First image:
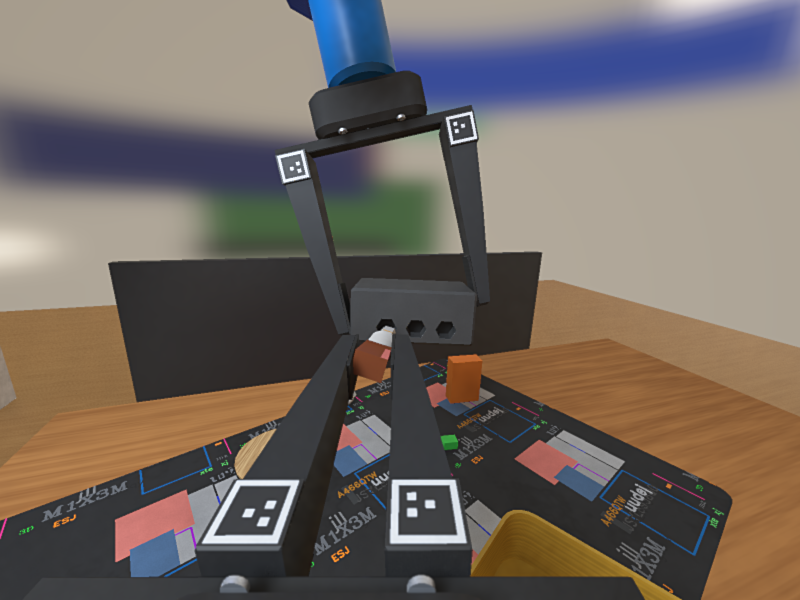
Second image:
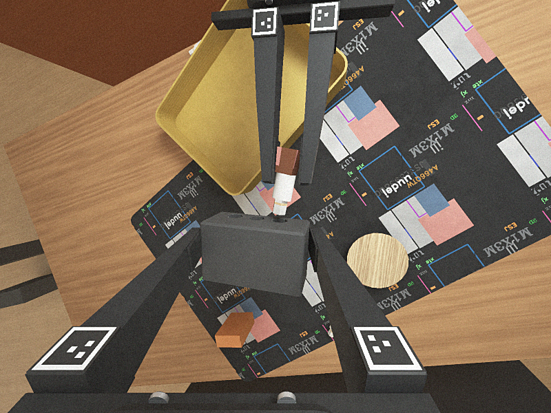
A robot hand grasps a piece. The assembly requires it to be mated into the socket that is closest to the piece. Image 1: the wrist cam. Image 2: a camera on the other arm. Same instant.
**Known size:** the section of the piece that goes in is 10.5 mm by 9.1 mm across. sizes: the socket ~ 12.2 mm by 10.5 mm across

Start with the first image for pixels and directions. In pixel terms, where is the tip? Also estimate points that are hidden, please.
(388, 334)

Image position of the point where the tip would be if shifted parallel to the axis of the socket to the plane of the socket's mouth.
(388, 331)

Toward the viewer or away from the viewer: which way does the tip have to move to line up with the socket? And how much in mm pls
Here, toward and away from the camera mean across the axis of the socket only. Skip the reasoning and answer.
toward, 2 mm

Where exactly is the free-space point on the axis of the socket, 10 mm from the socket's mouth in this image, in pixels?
(385, 332)

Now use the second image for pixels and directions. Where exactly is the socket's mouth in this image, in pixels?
(279, 220)

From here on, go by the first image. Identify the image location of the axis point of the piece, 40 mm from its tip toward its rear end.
(372, 360)

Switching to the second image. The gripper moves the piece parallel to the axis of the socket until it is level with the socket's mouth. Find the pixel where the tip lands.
(278, 219)

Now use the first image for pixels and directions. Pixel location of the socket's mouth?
(386, 327)

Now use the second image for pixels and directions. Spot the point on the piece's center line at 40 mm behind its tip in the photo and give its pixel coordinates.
(288, 158)

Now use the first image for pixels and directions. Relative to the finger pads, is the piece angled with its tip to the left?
no

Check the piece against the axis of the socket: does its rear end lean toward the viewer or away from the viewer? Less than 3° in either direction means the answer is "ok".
ok

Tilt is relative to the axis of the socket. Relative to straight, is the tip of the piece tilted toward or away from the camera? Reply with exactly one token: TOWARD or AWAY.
TOWARD

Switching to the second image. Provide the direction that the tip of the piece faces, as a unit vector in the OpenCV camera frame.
[-0.17, 0.96, 0.24]

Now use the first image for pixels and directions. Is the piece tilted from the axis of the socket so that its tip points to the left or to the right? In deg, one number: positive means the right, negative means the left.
8

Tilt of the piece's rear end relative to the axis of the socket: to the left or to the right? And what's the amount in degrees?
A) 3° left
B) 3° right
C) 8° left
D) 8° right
C

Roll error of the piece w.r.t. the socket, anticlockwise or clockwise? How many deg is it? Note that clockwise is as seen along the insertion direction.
clockwise, 13°

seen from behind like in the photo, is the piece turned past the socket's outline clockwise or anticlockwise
clockwise

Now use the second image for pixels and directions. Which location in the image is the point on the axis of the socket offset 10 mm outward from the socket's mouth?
(280, 207)

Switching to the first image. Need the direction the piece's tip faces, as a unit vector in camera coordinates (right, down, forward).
[0.15, -0.21, 0.97]

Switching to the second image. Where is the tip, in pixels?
(278, 213)

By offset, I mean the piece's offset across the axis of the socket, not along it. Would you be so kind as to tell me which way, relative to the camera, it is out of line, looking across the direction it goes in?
Away from the camera

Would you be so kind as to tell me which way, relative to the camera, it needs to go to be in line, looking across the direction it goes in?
Toward the camera
